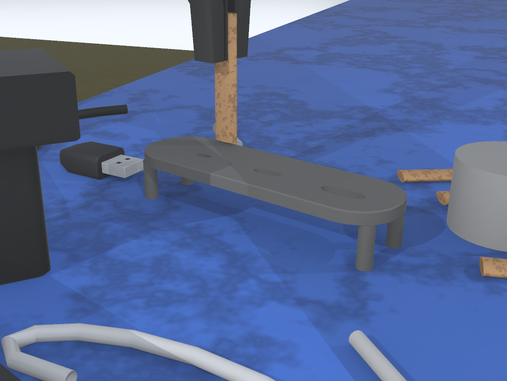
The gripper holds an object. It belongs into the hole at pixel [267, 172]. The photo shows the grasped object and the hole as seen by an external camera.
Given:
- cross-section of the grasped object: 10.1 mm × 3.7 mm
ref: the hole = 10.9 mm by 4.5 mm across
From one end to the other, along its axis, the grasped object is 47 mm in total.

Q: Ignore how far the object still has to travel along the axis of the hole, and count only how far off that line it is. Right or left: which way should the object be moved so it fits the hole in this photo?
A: right

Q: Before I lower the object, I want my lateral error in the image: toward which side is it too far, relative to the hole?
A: The left.

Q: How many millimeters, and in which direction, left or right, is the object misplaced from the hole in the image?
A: 14.5 mm, left

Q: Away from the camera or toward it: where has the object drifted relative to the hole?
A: Away from it

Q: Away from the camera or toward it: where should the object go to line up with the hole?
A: Toward it
